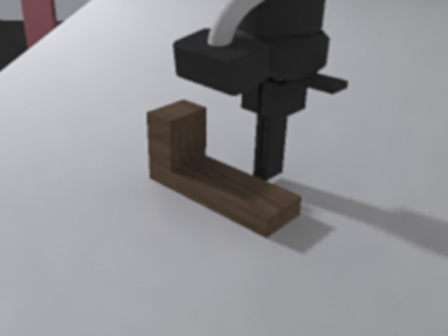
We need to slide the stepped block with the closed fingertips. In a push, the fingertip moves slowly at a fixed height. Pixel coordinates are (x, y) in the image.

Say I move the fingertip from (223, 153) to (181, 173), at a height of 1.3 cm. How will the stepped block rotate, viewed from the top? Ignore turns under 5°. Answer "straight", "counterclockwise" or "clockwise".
counterclockwise
